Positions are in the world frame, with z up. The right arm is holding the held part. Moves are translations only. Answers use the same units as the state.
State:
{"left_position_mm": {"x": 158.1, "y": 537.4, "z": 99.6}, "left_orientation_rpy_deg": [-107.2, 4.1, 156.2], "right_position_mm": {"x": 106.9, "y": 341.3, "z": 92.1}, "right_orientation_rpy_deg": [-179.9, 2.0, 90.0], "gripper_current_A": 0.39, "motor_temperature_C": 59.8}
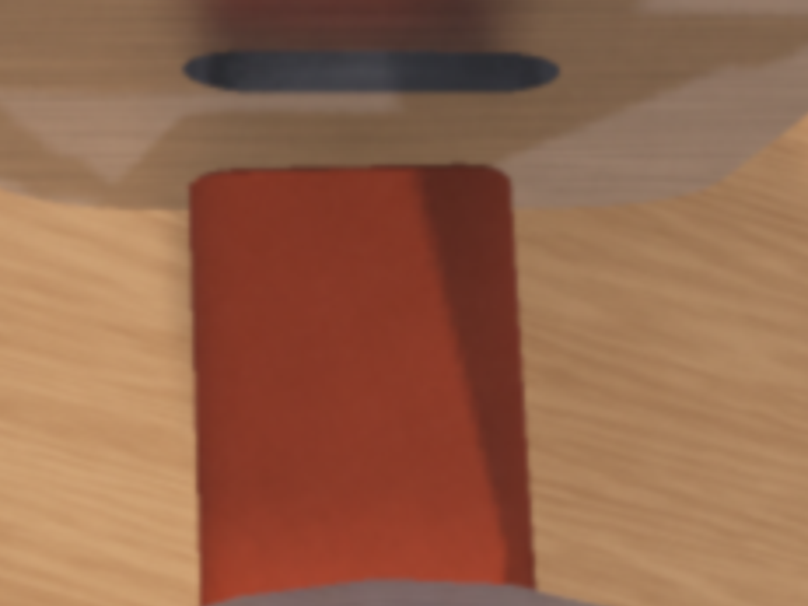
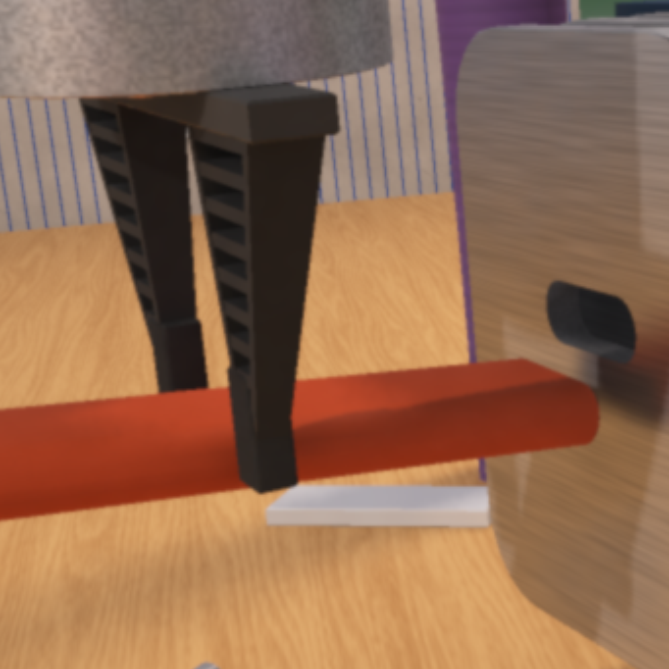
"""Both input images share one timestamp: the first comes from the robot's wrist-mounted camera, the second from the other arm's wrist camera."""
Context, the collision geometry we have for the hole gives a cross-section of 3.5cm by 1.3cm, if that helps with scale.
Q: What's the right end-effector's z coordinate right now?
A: 92.1
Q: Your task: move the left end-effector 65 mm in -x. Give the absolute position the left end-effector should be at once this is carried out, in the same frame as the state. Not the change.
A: {"x": 93.1, "y": 537.4, "z": 99.6}
